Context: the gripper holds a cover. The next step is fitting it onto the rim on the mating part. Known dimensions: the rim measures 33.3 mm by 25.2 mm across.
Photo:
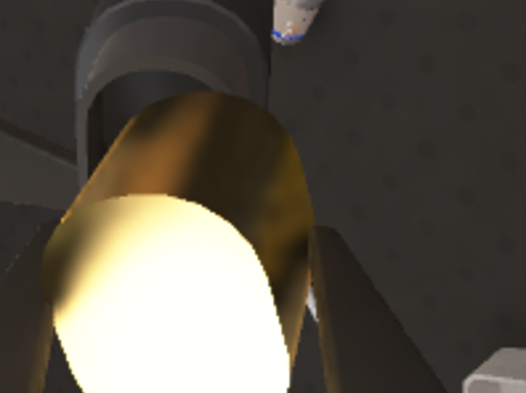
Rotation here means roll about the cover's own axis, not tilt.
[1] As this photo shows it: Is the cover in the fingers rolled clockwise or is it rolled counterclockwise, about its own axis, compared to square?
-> counterclockwise

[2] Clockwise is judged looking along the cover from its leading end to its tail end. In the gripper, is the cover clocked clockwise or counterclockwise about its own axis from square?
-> clockwise
